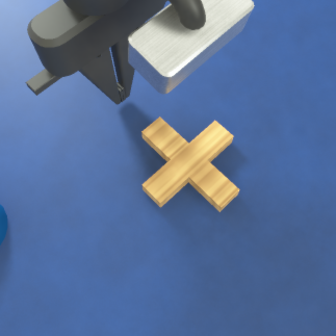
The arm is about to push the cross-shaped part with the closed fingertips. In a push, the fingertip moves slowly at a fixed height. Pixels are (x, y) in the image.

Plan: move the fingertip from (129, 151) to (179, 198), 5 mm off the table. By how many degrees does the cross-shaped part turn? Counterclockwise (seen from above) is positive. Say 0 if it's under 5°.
35
